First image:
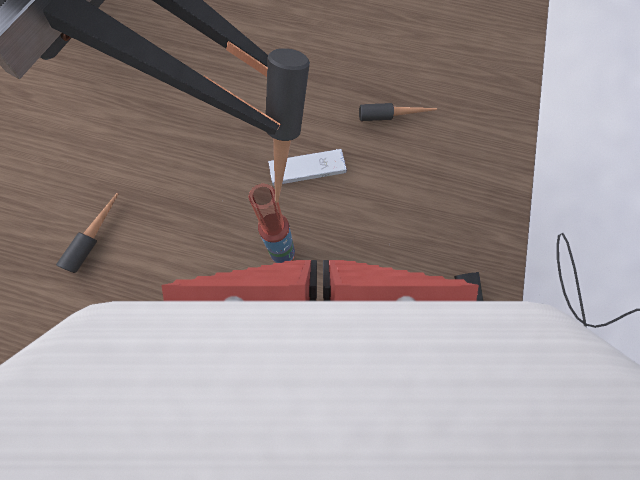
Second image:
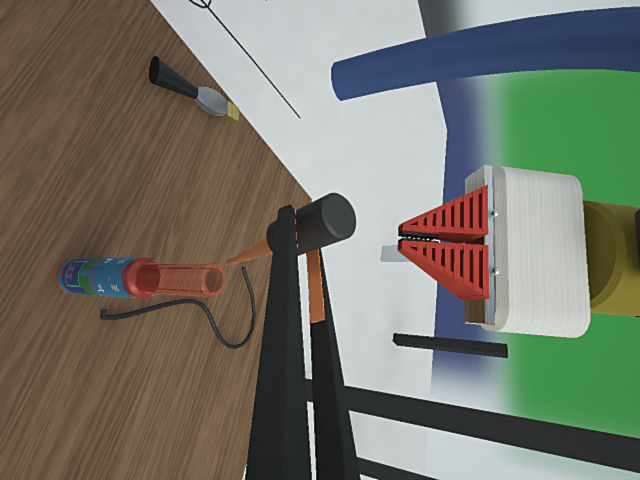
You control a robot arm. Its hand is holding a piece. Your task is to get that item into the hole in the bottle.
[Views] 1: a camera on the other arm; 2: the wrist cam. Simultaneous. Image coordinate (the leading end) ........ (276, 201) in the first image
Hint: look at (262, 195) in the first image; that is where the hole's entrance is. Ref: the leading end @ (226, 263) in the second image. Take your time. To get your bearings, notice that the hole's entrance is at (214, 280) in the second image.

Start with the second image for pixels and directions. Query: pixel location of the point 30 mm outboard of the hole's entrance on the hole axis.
(260, 281)
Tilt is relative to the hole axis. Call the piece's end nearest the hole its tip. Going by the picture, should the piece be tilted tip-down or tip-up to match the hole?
tip-up
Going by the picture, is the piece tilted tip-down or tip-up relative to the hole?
tip-down
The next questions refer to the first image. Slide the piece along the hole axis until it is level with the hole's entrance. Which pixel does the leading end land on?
(277, 202)
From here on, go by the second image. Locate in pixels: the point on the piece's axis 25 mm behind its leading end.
(250, 253)
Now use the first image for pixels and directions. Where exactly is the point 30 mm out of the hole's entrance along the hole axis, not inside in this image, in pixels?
(254, 172)
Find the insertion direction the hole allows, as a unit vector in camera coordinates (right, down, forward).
[-0.01, 0.31, 0.95]
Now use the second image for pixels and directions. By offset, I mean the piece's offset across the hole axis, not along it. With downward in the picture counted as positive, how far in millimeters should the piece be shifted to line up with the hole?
+8.8 mm
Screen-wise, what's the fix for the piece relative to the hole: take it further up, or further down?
Take it further down on the screen.
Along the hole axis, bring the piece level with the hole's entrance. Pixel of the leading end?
(223, 263)
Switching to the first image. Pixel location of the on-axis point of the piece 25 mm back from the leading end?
(279, 170)
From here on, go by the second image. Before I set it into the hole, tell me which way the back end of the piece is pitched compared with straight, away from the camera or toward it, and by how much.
Toward the camera by 19°
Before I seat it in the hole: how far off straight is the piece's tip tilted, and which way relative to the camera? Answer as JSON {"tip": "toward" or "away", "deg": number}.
{"tip": "away", "deg": 19}
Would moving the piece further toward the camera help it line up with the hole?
Yes
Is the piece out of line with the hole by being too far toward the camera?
No
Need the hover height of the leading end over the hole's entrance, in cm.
0.21
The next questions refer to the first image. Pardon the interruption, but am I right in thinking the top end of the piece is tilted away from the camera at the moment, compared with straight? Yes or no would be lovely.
Yes
